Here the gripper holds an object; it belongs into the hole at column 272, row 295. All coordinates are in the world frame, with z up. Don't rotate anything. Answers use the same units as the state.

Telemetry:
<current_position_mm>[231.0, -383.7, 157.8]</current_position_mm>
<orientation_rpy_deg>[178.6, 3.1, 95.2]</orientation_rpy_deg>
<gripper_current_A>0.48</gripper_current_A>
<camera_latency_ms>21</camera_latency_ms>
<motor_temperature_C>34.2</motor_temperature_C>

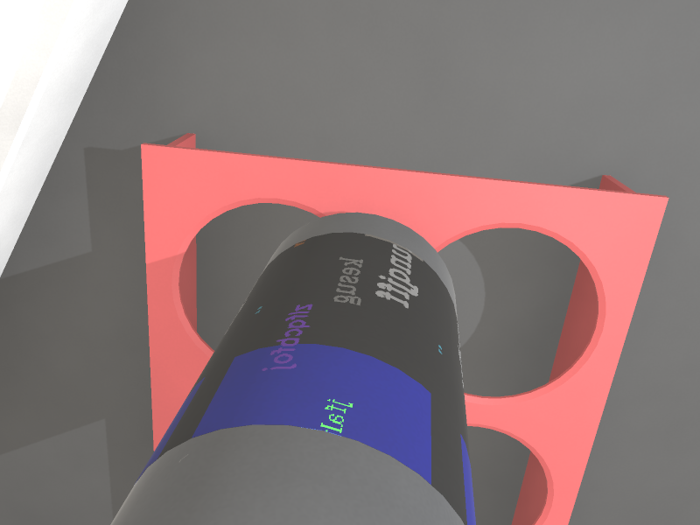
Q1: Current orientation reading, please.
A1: [178.6, 3.1, 95.2]

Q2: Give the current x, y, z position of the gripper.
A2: [231.0, -383.7, 157.8]

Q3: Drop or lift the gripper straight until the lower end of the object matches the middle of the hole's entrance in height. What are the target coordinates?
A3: [231.0, -383.7, 155.2]
